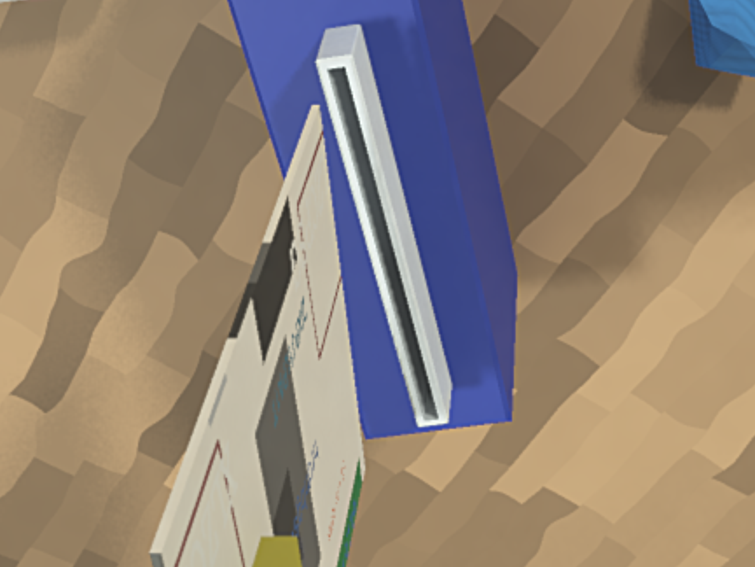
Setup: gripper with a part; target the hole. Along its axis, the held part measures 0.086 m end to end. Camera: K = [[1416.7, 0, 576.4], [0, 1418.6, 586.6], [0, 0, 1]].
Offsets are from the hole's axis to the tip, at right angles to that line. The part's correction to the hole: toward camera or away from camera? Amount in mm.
Toward camera, 2 mm.
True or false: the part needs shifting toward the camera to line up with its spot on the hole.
True
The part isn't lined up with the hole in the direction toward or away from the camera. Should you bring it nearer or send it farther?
Nearer
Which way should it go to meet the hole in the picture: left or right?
Right
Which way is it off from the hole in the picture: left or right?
Left
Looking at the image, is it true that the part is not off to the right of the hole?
Yes
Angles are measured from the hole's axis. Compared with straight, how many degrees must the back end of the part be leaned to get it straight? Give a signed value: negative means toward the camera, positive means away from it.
+2.4°
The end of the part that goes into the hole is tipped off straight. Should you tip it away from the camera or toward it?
toward
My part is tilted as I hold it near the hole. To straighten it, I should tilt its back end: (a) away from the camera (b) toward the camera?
a
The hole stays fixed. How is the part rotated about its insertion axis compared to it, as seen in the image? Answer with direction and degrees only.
clockwise 8.1 degrees
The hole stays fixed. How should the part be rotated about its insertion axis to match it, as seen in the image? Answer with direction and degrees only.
counterclockwise 8.1 degrees
